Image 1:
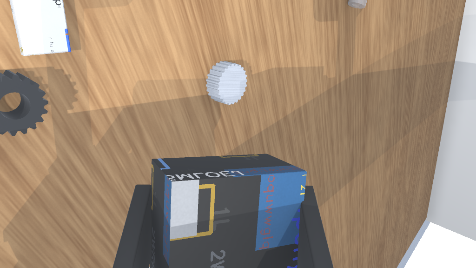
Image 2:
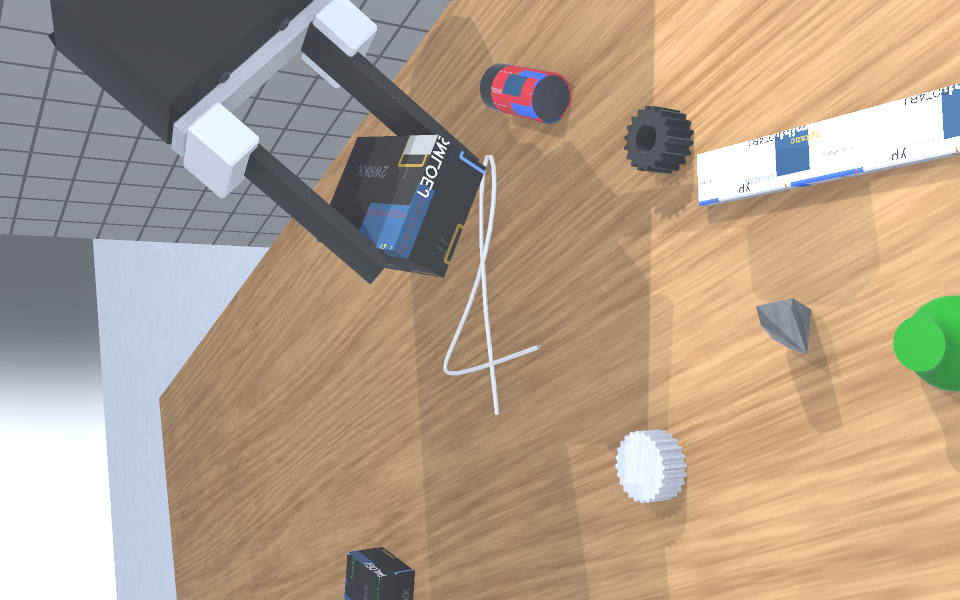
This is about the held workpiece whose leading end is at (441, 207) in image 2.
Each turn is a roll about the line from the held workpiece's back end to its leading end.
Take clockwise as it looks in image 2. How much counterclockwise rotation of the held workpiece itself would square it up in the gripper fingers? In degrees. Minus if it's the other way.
-24
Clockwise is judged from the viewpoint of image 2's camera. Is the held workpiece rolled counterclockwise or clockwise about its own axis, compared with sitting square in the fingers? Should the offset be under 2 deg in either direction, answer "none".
Counterclockwise
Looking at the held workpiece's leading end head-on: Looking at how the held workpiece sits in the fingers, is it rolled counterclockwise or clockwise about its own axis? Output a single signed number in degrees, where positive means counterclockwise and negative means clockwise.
24
